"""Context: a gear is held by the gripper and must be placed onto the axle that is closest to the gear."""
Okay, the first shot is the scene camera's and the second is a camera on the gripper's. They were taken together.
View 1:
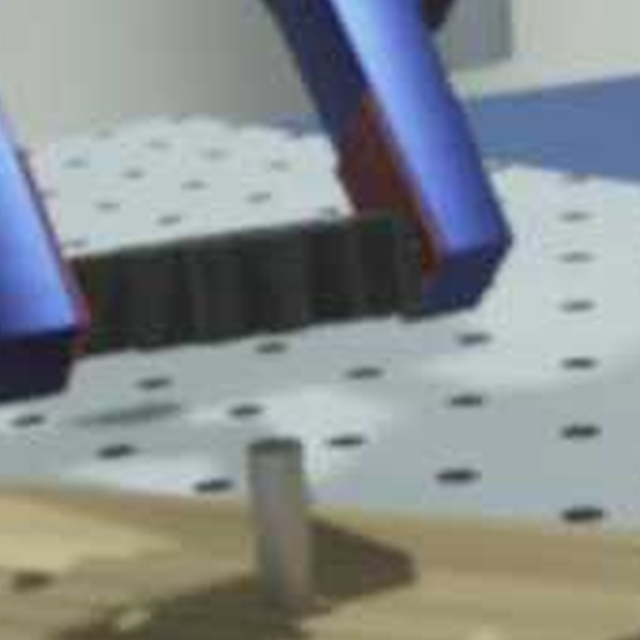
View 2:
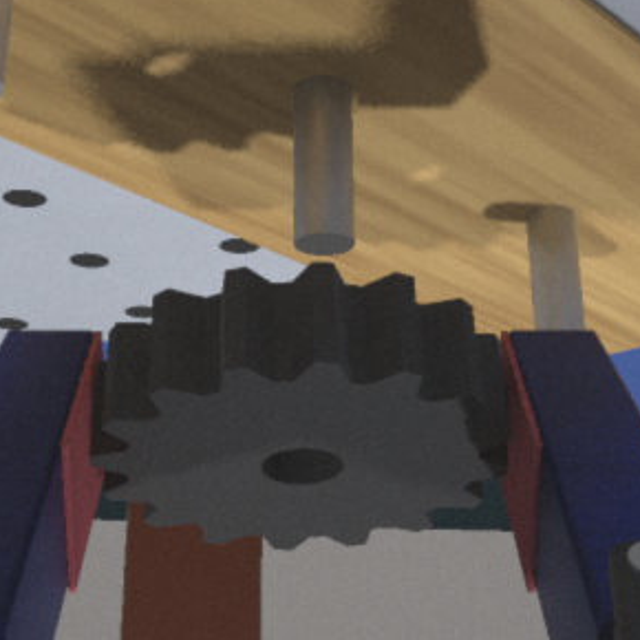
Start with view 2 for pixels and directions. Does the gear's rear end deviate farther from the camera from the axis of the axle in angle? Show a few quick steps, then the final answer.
Leading end at (300, 372)
10 mm back along its center line: (302, 457)
If it were straight, that would be at (299, 464)
The difference has a component of 4.7 px closer to the camera
At about 2.36 px/mm, that's 4.7 / 2.36 = 2.0 mm
Its rear end leans asin(2.0 / 10) = 12° that way, so its leading end points farther from the camera
=> no
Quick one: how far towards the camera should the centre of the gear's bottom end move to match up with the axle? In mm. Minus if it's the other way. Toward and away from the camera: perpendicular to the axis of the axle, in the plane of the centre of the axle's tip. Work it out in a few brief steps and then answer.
View 2: leading end at (300, 372), axle at (324, 244)
View 1: leading end at (241, 328), axle at (274, 445)
Let g be the gap along the axis, d the offset away from view 2's camera, and s the offset to the right in view 2
s ≈ -2.8 mm
In view 2 it looks 13.8 mm out along the axis: 0.93 g + 0.38 d = 13.8
In view 1 it looks 14.2 mm out along the axis: 0.95 g - 0.29 d + 0.12 s = 14.2
Solving: g = 15.1 mm, d = -0.6 mm
=> -0.6
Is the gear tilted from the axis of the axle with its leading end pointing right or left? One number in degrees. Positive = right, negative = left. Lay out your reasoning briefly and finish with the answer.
Leading end at (300, 372)
10 mm back along its center line: (302, 457)
If it were straight, that would be at (299, 464)
The difference has a component of 2.4 px right
At about 9.52 px/mm, that's 2.4 / 9.52 = 0.3 mm
Its rear end leans asin(0.3 / 10) = 2° that way, so its leading end points left
=> -2
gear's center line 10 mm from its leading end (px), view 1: (228, 244)
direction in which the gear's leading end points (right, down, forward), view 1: [0.14, 0.98, 0.11]
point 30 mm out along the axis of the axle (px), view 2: (326, 511)
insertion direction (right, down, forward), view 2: [0.00, -0.88, 0.47]
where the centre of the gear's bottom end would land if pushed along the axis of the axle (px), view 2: (300, 243)
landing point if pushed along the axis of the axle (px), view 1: (252, 449)
